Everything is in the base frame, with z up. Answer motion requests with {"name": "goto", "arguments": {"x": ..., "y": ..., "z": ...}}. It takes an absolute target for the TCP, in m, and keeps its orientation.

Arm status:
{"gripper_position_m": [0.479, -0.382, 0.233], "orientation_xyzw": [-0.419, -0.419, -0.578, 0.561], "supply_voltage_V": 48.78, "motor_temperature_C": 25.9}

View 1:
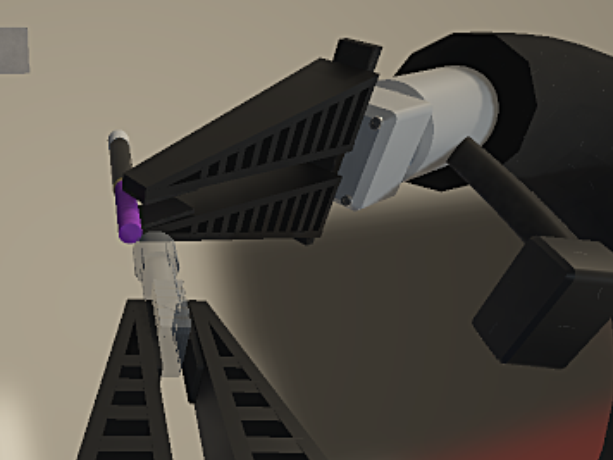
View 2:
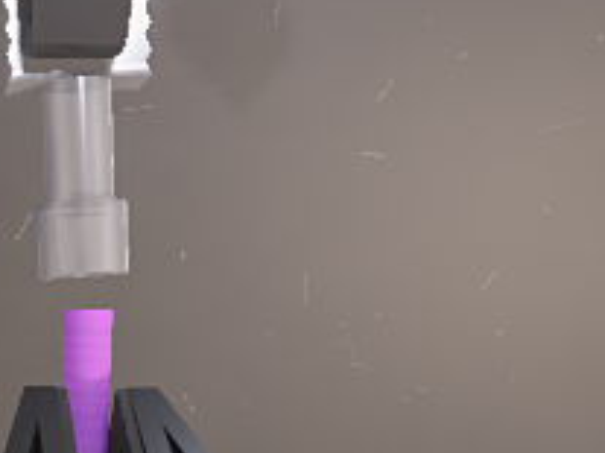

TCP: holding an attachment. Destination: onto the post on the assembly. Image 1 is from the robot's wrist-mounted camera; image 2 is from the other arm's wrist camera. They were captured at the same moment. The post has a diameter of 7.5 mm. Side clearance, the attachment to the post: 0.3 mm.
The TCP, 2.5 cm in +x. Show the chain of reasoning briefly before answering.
Now at [0.479, -0.382, 0.233]
Move by [0.025, 0.000, 0.000]
x: 0.479 + 0.025 = 0.504
y: -0.382 + 0.000 = -0.382
z: 0.233 + 0.000 = 0.233
Final answer: {"name": "goto", "arguments": {"x": 0.504, "y": -0.382, "z": 0.233}}
